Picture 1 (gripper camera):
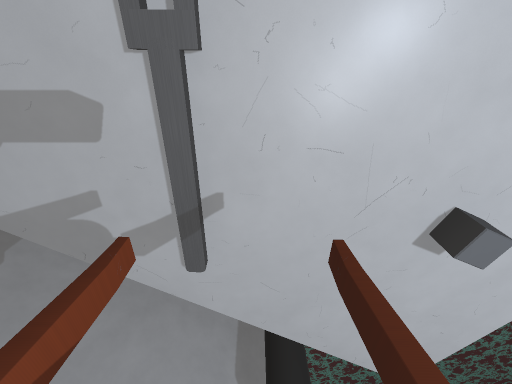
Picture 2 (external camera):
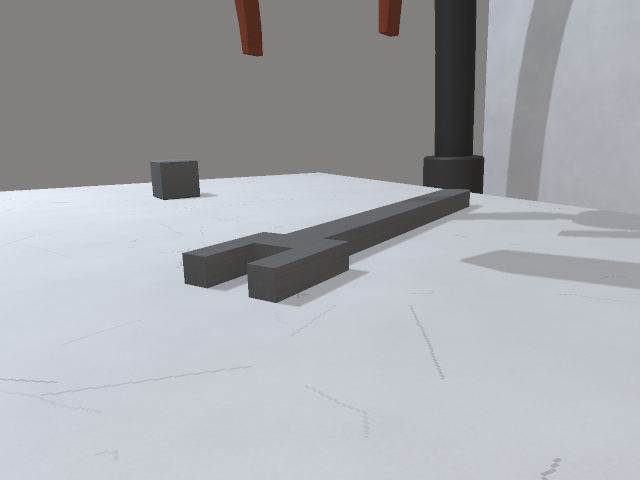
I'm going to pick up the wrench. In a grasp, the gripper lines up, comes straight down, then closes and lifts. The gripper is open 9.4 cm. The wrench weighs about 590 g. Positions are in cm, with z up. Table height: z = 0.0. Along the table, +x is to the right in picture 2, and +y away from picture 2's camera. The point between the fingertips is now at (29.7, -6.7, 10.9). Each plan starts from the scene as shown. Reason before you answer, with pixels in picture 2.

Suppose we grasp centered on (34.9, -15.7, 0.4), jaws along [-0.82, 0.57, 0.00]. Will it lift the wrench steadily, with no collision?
Open fingertips: (344, 236) and (537, 257)
Their height above the table: 0.4 cm
Way in: a finger hits the wrench at (328, 223).
Answer: No.

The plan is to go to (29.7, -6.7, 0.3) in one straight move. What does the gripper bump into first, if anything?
Path of the gripper's tip: (314, 45) to (319, 218)
Height above the table: 10.9 cm to 0.3 cm
After 9.7 cm, a finger hits the wrench at (397, 208).
Answer: The wrench

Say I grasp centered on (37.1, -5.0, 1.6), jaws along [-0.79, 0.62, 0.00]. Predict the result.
Open fingertips: (369, 189) and (499, 196)
Their height above the table: 1.6 cm
Way in: clear.
Between the pads: nothing. They close 0.4 cm short of it.
Answer: The fingers miss it, and close on air.

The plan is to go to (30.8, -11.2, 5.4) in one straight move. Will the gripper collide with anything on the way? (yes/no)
Path of the gripper's tip: (314, 45) to (336, 138)
Height above the table: 10.9 cm to 5.4 cm
Nothing is in the way.
Answer: no

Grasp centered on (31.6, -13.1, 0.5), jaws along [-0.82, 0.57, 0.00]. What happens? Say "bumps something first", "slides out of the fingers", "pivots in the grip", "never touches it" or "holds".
Open fingertips: (284, 227) and (443, 243)
Their height above the table: 0.5 cm
Way in: clear.
The fingers overlap it by 0.7 cm from their tips.
Width at the pads: 2.0 cm
Once gripped, the pads press on it head-on.
Weight: about 590 g
Center of mass: (374, 225), 2.2 cm horizontally from the middle of where it's gripped
The pads can hold that.
Answer: holds
